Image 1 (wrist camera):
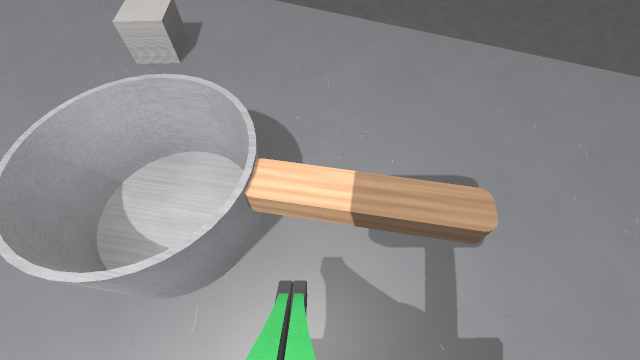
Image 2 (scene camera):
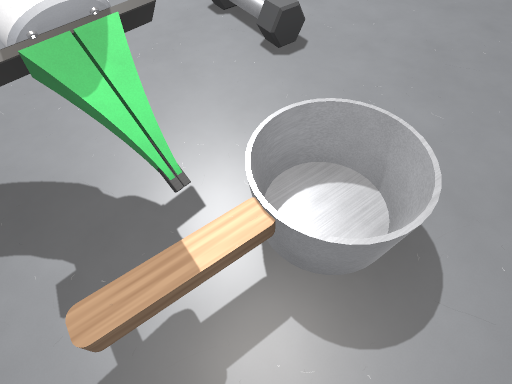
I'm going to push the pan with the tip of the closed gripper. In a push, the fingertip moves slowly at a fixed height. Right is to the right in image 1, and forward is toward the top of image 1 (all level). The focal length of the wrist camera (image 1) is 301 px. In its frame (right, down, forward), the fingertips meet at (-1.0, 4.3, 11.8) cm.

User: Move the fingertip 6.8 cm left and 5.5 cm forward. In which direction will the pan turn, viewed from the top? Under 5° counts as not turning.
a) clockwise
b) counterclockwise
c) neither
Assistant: c
